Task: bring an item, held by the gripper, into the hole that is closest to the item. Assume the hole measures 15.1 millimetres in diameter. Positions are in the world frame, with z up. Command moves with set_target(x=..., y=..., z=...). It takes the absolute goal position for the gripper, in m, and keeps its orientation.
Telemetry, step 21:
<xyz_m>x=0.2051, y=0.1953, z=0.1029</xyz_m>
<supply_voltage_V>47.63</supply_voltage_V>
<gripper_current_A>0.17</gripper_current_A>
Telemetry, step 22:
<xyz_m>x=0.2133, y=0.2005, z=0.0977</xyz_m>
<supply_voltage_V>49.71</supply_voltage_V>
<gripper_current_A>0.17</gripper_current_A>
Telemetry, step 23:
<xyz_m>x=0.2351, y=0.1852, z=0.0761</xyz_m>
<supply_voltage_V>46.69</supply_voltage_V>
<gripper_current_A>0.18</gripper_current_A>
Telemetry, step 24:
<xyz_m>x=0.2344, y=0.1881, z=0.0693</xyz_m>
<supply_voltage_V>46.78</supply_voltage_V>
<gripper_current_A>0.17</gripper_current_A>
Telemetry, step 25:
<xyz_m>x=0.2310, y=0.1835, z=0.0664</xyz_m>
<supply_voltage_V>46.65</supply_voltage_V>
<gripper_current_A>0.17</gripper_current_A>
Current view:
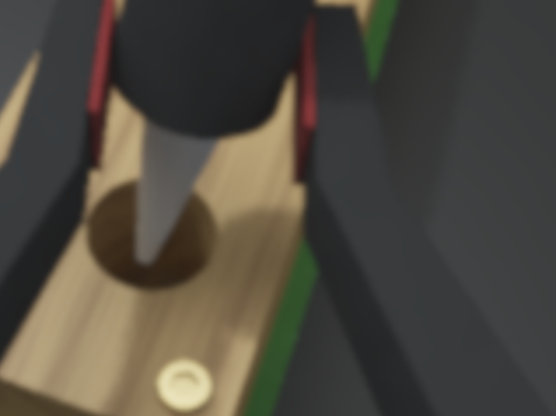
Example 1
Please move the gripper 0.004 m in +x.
set_target(x=0.2350, y=0.1835, z=0.0664)
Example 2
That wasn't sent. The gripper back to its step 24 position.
set_target(x=0.2344, y=0.1881, z=0.0693)
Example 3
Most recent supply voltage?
46.65 V
